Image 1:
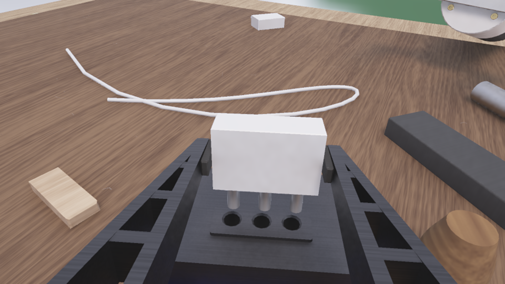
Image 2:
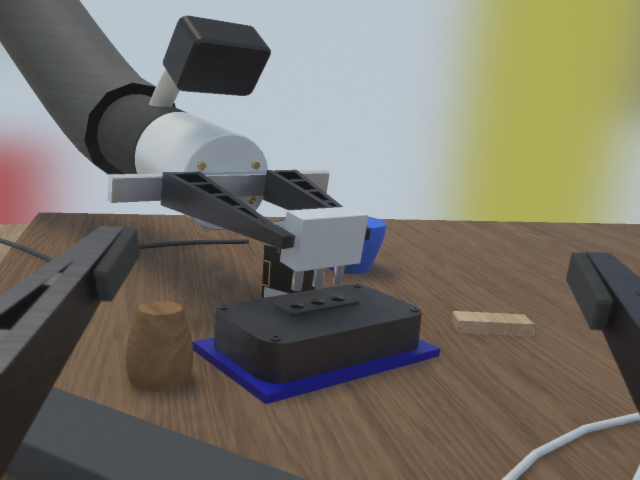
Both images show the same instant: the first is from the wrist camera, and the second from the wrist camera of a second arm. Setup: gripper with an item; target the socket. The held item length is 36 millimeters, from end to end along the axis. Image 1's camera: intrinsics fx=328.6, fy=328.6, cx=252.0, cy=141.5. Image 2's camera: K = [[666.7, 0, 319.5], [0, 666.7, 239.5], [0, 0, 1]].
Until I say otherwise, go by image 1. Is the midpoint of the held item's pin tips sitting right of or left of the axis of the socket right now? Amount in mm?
0.8 mm right

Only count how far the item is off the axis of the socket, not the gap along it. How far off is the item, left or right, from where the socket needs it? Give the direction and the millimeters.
0.8 mm right

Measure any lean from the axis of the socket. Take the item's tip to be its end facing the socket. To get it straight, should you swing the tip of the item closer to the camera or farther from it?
farther

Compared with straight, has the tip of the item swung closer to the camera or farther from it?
closer
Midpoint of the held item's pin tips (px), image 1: (264, 207)
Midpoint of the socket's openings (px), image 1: (261, 220)
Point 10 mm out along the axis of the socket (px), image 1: (262, 202)
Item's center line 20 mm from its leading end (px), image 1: (266, 163)
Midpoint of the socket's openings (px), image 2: (317, 302)
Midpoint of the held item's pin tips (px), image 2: (317, 285)
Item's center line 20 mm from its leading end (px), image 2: (323, 245)
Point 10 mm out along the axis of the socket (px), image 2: (319, 281)
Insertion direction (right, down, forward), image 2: [-0.07, 0.97, 0.22]
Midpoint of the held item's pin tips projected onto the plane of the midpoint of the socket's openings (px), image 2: (316, 302)
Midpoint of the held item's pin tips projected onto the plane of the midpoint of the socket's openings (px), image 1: (263, 221)
